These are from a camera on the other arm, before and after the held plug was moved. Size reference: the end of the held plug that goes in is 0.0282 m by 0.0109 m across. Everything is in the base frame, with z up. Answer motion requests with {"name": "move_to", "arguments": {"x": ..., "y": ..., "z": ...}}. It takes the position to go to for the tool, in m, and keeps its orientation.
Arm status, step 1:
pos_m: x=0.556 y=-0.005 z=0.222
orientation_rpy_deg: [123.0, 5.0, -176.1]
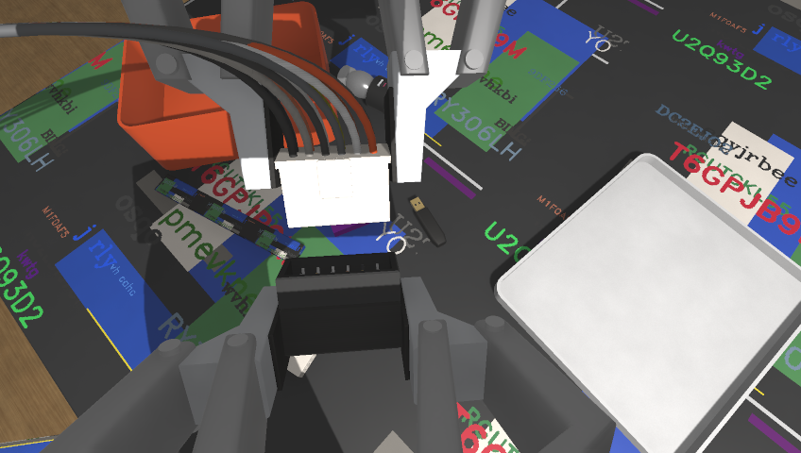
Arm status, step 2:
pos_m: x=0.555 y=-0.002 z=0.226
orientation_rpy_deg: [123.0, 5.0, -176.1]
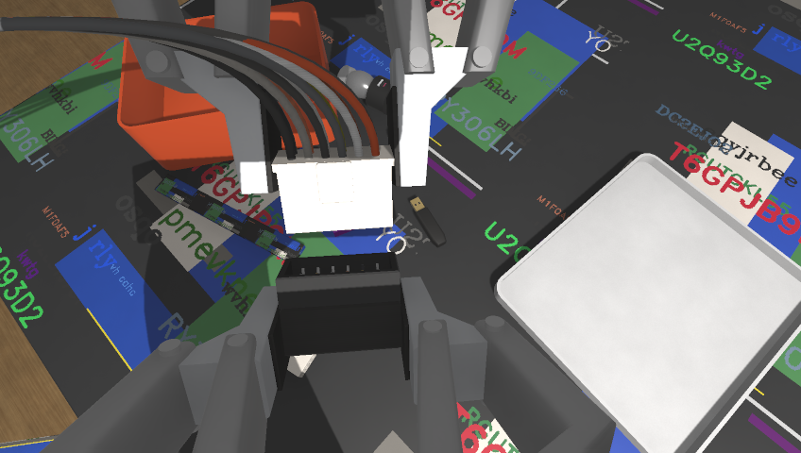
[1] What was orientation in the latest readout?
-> [123.0, 5.0, -176.1]

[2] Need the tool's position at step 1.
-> x=0.556 y=-0.005 z=0.222
